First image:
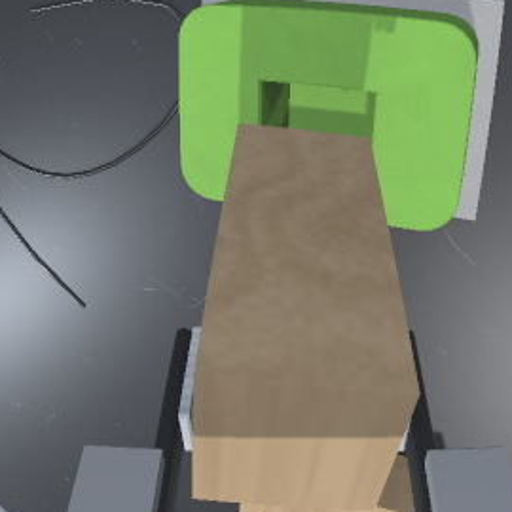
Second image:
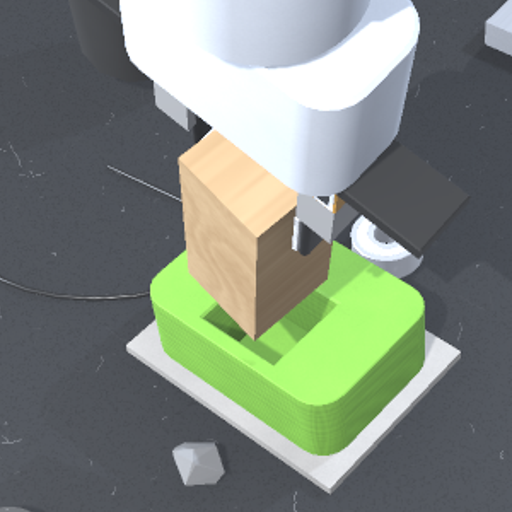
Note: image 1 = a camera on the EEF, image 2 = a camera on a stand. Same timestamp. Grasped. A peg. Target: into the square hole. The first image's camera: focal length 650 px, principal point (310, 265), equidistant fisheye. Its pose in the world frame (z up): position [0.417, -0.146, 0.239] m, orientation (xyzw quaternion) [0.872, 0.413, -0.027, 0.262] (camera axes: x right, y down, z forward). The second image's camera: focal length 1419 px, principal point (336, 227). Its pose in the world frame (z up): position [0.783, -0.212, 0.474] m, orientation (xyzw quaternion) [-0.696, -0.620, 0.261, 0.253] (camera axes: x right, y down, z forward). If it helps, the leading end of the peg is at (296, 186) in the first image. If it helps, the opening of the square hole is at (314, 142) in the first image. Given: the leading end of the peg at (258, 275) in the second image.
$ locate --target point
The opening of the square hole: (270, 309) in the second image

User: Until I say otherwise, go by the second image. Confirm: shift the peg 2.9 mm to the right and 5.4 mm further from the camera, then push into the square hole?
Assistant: No. Swing the peg's tail end 3.7° to the left and 18.8° further from the camera, pivoting on its tip. Turn it 6.3° anticlockwise, as seen from its tail end. Then make that move, and guide it straight in.

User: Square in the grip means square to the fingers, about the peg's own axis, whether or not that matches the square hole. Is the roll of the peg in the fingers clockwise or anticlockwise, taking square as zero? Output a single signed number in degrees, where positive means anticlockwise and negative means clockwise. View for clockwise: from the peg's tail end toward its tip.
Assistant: -6.6
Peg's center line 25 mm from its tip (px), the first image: (295, 234)
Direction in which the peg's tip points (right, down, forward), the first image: [-0.02, -0.60, 0.80]
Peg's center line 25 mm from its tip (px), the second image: (258, 249)
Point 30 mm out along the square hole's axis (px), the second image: (263, 259)
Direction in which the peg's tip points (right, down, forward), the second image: [-0.06, 0.41, 0.91]
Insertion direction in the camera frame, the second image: [0.05, 0.68, 0.74]
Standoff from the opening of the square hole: 27.4 mm
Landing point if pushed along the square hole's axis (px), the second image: (264, 321)
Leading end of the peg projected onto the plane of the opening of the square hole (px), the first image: (319, 159)

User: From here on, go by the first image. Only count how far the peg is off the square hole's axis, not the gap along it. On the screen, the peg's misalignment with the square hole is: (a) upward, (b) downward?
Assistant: (b) downward

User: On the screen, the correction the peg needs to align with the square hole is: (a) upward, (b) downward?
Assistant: (a) upward
